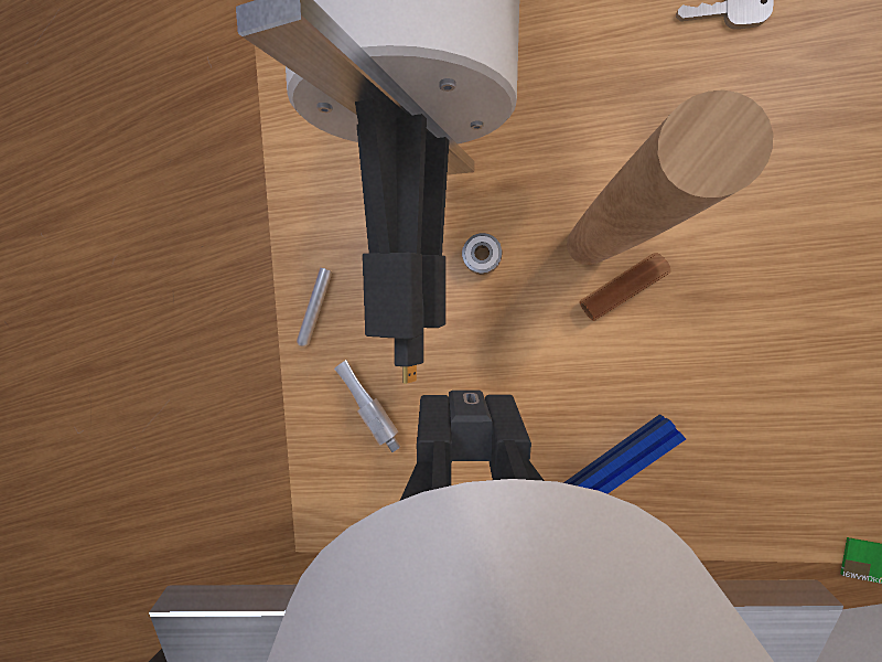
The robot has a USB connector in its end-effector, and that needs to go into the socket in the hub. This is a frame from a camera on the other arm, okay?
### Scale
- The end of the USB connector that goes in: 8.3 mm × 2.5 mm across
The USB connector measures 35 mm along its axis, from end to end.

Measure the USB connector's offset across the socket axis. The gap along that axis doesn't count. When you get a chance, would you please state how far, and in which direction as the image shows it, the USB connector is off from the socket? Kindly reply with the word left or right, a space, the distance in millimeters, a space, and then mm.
left 24 mm
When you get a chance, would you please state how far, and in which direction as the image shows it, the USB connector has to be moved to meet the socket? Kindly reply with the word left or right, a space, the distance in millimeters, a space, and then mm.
right 24 mm
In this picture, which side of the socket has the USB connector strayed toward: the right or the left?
It has strayed toward the left.
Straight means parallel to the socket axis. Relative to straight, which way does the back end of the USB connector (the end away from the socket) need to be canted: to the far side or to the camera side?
Camera side
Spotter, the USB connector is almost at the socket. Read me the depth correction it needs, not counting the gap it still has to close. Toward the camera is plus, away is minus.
+10 mm
